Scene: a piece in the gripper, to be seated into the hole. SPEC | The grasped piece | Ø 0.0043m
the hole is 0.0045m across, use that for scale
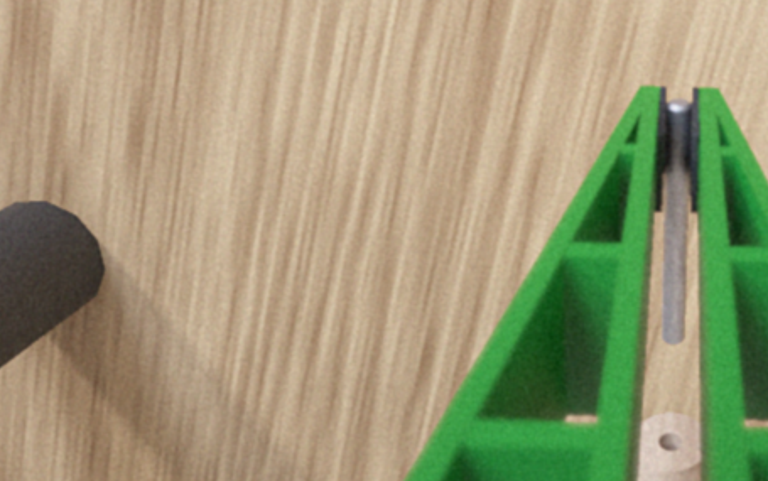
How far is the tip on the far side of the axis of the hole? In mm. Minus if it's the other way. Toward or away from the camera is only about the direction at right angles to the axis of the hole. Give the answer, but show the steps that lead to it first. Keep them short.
Tip at (673, 339), hole at (670, 440)
Gap along the axis ≈ 24.3 mm
Pushed straight in, it lands at (670, 444)
Its miss has a component of 3.8 px toward the camera
Scale that way ≈ 4.18 px/mm
Offset = 3.8 / 4.18 = 0.9 mm
Final answer: -0.9
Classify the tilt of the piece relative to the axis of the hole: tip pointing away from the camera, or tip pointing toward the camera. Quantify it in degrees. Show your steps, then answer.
If it were straight, the piece would be seen about 50° from end-on
It's seen about 51° from end-on
Its back end leans 51 - 50 = 1° away from the camera, so its tip points toward the camera
Final answer: 1° toward
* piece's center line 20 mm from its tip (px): (675, 243)
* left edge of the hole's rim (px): (659, 440)
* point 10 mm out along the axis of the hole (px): (671, 398)
